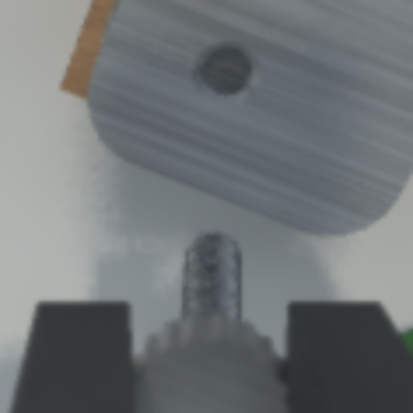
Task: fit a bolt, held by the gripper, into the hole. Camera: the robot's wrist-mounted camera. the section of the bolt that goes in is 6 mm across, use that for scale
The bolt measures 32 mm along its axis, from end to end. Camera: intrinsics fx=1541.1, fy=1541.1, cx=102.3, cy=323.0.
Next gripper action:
Shift the bolt 6.2 mm toward the camera. Then push it straight in.
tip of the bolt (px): (213, 255)
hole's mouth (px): (226, 74)
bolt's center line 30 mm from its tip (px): (208, 397)
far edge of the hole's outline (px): (225, 98)
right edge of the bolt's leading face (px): (240, 256)
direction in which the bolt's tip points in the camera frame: [0.08, -0.46, 0.89]
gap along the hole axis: 40.5 mm
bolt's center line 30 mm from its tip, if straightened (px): (205, 400)
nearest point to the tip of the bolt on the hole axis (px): (220, 201)
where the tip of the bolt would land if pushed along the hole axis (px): (220, 120)
